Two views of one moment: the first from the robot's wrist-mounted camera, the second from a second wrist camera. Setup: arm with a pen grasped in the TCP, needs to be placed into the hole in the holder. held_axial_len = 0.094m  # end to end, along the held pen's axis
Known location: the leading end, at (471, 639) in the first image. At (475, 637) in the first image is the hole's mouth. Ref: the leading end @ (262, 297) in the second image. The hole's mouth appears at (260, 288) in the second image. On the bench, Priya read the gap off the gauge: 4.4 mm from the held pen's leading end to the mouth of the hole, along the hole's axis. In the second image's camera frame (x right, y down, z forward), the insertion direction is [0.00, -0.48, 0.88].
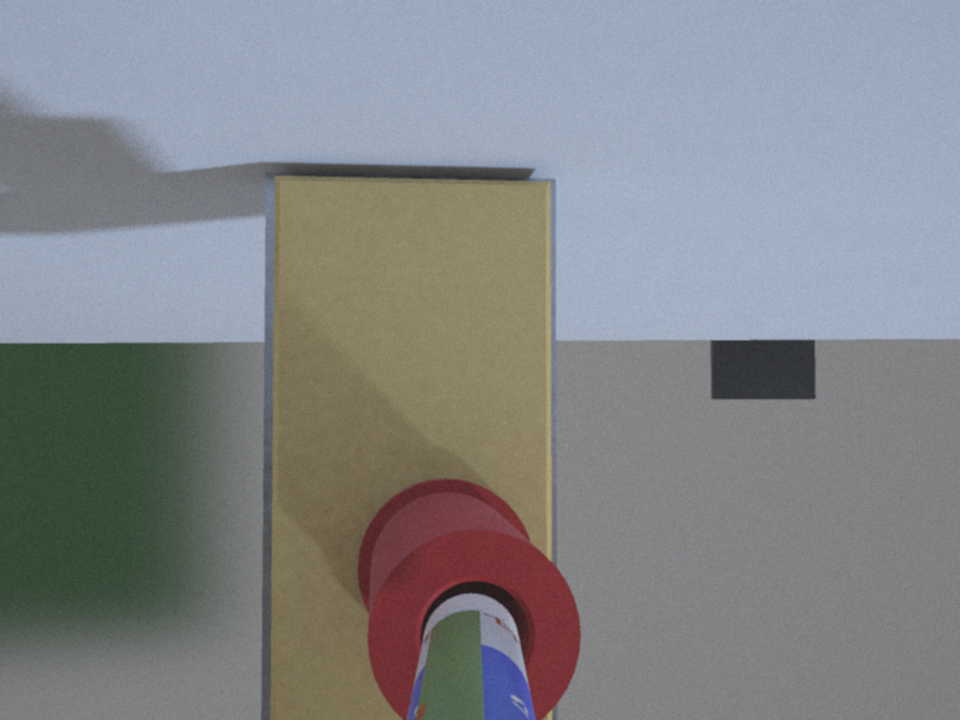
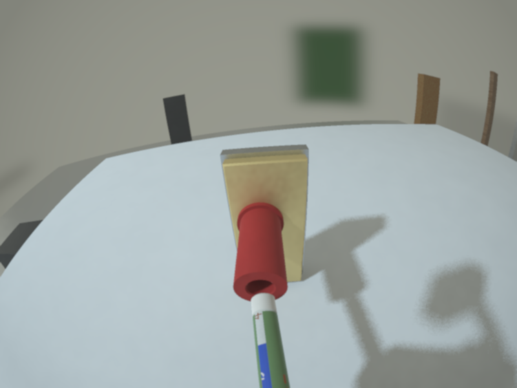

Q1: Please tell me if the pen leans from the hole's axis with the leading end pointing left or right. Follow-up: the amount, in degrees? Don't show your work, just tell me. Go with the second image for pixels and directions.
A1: left, 5 degrees
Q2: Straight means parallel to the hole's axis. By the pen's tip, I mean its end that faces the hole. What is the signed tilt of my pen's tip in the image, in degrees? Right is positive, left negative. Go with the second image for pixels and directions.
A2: -5°
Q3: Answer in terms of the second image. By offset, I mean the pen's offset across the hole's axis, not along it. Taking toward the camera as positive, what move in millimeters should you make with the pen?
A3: 1 mm
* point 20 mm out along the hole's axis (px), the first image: (496, 689)
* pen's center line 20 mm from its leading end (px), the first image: (471, 693)
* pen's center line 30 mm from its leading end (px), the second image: (271, 364)
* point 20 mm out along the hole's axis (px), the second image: (260, 329)
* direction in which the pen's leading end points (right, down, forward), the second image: [-0.10, -0.48, 0.87]
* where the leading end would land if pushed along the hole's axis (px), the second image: (262, 289)
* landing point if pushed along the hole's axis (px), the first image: (467, 629)
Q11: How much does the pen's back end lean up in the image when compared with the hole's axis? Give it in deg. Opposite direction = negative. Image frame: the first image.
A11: 0
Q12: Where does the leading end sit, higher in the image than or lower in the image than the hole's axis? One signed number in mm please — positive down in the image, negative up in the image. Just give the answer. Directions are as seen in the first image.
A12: -1
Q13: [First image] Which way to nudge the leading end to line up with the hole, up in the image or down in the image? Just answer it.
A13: down
